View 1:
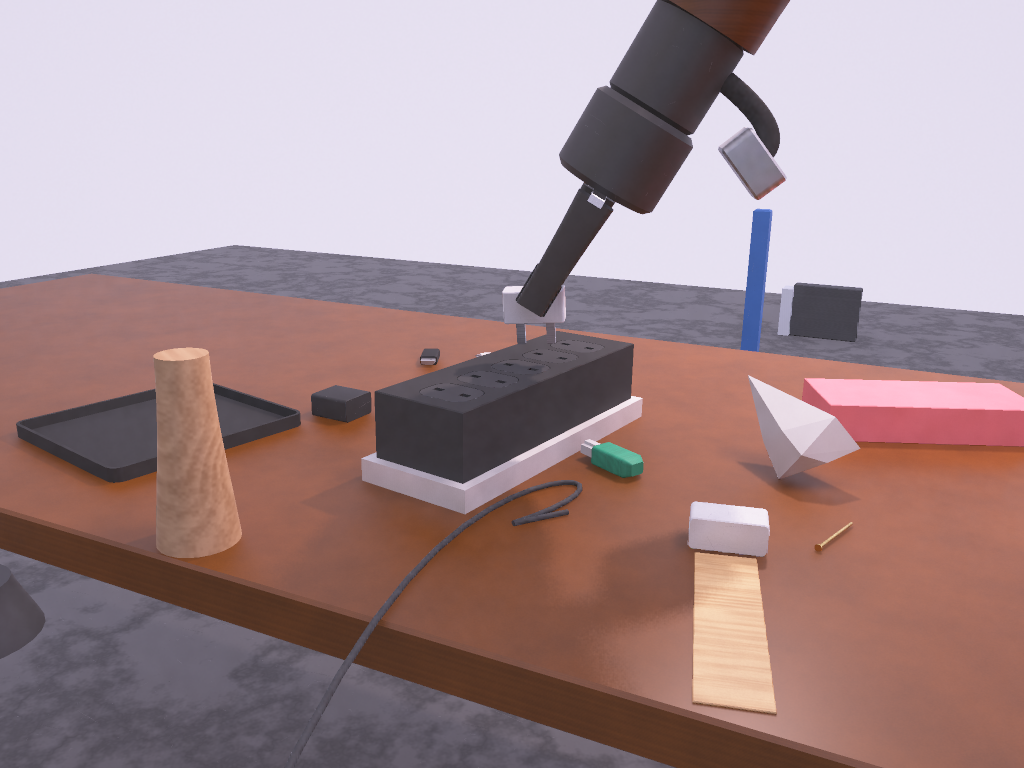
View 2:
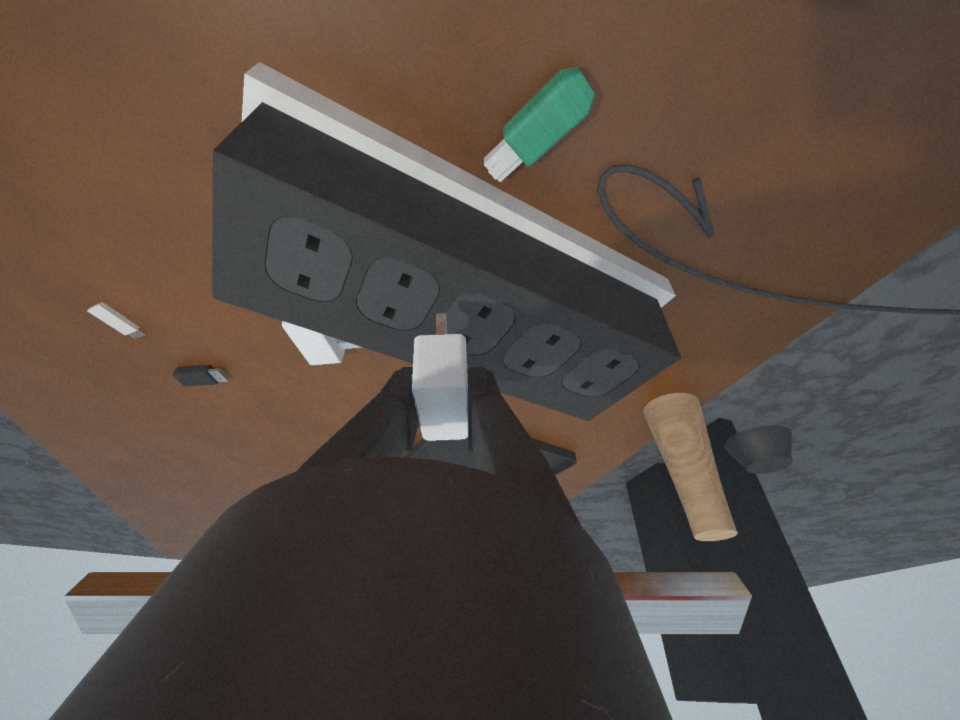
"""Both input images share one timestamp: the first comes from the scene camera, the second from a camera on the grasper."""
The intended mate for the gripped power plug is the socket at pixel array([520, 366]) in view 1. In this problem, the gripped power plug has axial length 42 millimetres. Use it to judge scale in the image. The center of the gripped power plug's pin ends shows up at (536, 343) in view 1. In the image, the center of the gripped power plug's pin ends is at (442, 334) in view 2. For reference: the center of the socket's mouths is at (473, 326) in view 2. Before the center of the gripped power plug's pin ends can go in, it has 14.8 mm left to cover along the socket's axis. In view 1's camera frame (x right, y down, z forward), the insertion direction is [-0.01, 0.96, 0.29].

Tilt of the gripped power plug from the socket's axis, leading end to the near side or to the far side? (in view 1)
far side
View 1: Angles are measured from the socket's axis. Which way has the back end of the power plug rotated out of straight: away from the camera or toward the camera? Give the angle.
Toward the camera, 3°
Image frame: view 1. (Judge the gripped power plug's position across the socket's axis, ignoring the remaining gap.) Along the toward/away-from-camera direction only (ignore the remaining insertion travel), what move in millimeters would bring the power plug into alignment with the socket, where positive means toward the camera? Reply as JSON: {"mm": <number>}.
{"mm": 12.5}
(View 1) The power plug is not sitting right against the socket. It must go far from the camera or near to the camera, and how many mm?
Near to the camera, by 12.5 mm.
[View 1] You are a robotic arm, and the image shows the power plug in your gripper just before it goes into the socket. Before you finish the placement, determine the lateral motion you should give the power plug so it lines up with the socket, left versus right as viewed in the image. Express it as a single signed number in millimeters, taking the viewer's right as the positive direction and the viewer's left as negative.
-11.4 mm
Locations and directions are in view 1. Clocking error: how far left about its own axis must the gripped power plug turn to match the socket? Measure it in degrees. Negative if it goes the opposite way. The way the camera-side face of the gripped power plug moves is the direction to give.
+27
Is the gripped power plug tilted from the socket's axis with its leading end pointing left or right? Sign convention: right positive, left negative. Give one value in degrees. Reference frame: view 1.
+5
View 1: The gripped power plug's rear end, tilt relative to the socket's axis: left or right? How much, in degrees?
5° left
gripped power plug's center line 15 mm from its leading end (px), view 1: (535, 323)
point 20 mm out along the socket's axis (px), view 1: (521, 340)
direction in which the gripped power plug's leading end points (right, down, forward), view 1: [0.07, 0.94, 0.34]
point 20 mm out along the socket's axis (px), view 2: (473, 357)
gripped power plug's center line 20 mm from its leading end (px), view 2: (443, 370)
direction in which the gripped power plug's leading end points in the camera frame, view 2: [-0.04, -0.82, 0.58]
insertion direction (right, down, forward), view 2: [0.02, -0.77, 0.63]
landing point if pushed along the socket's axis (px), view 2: (445, 311)
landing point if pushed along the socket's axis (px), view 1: (536, 362)
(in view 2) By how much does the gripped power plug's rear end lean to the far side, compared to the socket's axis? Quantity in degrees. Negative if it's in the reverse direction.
+4
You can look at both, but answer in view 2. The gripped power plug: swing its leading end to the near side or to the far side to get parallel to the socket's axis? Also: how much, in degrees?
4° to the far side
